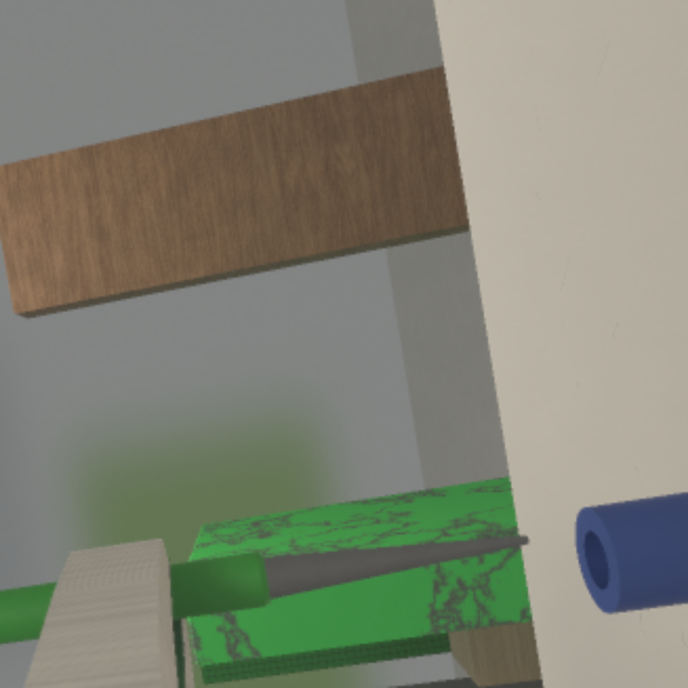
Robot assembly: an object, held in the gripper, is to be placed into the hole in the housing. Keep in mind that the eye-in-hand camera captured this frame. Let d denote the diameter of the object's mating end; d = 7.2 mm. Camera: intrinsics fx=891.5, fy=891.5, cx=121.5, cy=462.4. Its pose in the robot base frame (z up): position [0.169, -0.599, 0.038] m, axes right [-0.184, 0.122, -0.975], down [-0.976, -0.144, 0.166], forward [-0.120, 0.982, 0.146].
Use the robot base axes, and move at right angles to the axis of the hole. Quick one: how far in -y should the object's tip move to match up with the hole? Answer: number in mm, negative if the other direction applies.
2

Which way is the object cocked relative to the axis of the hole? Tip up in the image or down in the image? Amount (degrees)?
0.0 degrees

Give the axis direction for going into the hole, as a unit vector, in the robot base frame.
[0.00, 0.00, -1.00]

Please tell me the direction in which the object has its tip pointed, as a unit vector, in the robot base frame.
[0.00, 0.00, -1.00]

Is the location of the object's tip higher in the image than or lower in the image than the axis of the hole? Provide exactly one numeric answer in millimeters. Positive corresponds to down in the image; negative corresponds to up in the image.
-5

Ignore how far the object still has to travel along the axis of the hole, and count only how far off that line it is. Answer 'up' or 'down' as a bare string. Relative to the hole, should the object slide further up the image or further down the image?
down

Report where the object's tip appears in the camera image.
[527, 539]

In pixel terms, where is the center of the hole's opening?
[596, 560]

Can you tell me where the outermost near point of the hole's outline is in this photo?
[606, 559]

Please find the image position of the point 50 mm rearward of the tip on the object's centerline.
[219, 585]

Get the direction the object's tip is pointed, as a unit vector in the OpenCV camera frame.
[0.98, -0.17, -0.15]

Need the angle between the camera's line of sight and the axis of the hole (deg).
71.8 degrees

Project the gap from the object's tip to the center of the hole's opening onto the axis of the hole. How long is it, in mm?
9 mm

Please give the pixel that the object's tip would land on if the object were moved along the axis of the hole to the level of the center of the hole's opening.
[587, 530]
